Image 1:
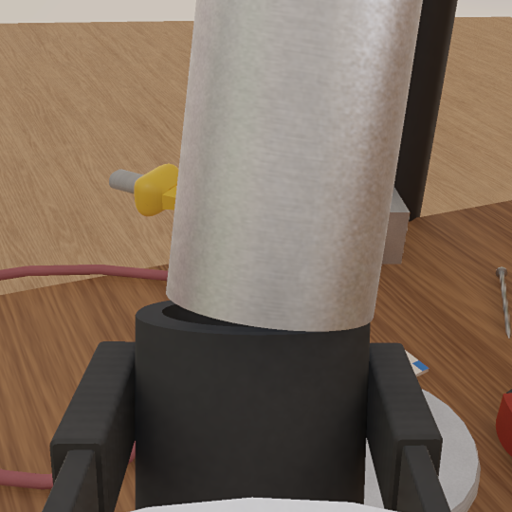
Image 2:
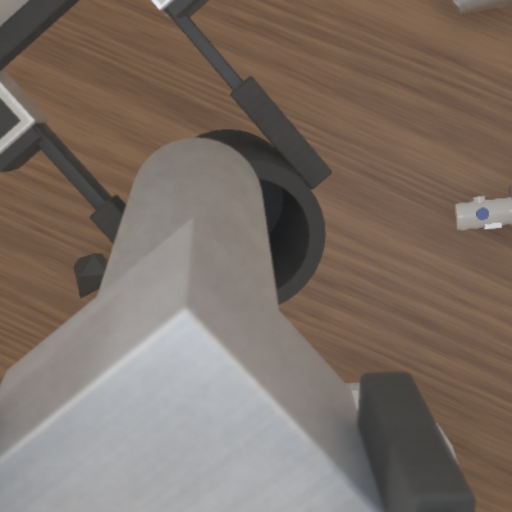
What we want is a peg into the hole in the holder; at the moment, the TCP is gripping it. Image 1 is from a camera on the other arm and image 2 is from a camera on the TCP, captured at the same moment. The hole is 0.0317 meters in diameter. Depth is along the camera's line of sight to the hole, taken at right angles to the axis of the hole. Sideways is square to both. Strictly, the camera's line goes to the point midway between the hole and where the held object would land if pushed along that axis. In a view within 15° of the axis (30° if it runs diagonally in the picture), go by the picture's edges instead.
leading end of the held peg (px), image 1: (271, 301)
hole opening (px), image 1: (255, 310)
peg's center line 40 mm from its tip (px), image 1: (306, 29)
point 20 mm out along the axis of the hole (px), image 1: (257, 195)
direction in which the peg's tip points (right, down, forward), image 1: [-0.14, 0.97, 0.17]
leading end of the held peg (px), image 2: (197, 201)
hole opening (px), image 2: (247, 239)
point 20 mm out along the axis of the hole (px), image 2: (261, 266)
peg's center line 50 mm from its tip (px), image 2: (191, 274)
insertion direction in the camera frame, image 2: [-0.22, -0.34, 0.91]
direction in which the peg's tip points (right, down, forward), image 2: [-0.08, -0.35, 0.93]
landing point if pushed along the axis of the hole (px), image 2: (195, 197)
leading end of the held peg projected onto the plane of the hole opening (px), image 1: (271, 328)
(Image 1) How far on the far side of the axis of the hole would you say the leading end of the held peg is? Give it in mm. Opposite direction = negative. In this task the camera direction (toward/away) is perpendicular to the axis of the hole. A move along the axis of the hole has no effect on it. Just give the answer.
-17.1
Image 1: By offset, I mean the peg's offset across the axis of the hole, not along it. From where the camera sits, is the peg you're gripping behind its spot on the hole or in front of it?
In front
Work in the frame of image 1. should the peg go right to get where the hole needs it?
no
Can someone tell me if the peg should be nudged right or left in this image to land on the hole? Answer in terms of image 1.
It should be nudged left.
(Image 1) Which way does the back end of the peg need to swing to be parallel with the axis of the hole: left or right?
left
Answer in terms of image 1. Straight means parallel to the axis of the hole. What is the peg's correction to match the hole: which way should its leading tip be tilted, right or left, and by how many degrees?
Right, 6 degrees
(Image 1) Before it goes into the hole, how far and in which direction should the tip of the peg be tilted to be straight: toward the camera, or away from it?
5° toward the camera
